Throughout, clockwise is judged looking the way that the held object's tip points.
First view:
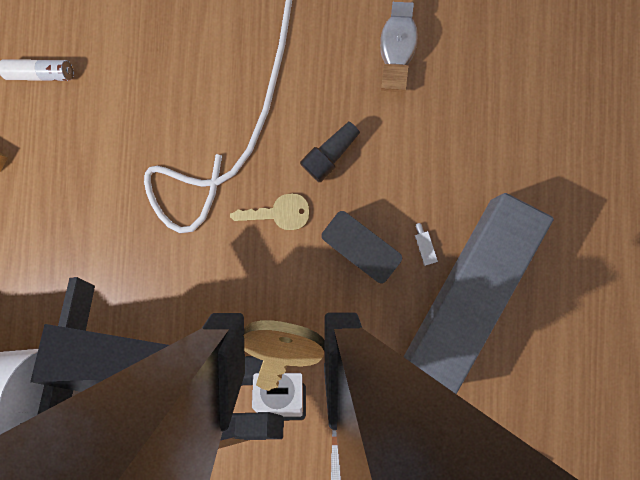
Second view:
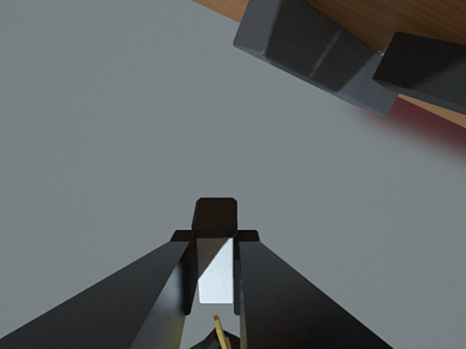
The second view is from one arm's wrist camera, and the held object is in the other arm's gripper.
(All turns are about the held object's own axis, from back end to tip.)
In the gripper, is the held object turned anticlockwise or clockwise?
clockwise
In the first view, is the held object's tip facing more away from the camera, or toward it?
away
